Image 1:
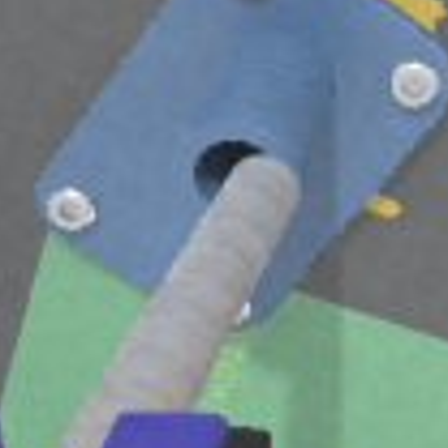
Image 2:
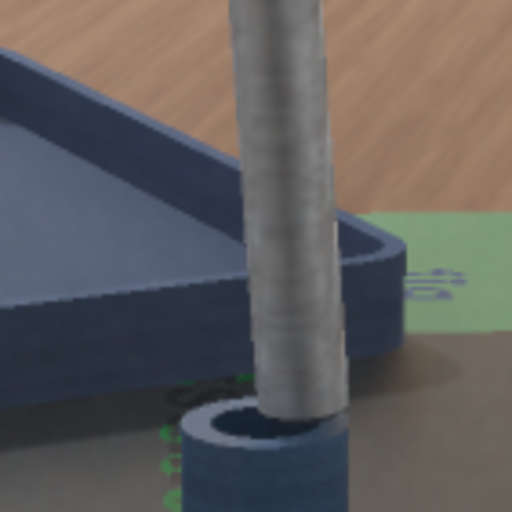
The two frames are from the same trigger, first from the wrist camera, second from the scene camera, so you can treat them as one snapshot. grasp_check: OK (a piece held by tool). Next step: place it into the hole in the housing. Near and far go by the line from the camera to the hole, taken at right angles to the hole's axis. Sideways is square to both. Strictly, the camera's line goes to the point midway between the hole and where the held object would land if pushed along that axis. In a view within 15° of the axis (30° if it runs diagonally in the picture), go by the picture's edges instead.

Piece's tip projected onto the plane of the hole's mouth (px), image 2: (304, 418)

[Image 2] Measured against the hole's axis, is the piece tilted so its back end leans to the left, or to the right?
Left
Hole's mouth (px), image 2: (265, 422)
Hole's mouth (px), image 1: (236, 177)
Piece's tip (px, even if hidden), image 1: (267, 183)
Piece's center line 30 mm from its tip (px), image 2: (279, 56)
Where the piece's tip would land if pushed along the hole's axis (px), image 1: (268, 181)

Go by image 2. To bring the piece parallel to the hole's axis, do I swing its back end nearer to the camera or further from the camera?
Further

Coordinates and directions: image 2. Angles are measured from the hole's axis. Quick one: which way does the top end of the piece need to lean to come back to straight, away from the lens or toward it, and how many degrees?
Away from the lens, 1.8°

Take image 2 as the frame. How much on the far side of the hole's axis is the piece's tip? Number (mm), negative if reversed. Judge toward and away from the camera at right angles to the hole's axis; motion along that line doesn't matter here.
1

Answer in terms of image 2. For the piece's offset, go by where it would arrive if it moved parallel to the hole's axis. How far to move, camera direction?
1 mm toward the camera.
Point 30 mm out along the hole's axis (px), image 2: (265, 59)
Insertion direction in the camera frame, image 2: [-0.04, 0.97, 0.25]
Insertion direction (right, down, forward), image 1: [0.01, -0.42, 0.91]

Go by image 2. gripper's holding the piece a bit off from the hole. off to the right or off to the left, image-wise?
to the right
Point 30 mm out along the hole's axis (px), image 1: (157, 349)
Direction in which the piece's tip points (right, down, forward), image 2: [0.03, 0.96, 0.29]
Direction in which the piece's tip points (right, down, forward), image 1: [0.09, -0.42, 0.90]
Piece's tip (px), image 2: (304, 414)
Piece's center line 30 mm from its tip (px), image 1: (168, 355)
